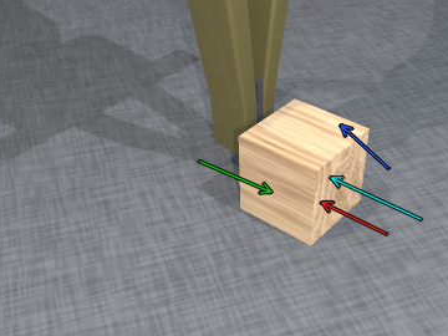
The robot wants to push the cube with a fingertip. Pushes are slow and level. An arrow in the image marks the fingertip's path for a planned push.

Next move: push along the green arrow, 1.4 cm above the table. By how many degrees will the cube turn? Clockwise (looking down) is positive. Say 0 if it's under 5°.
-20
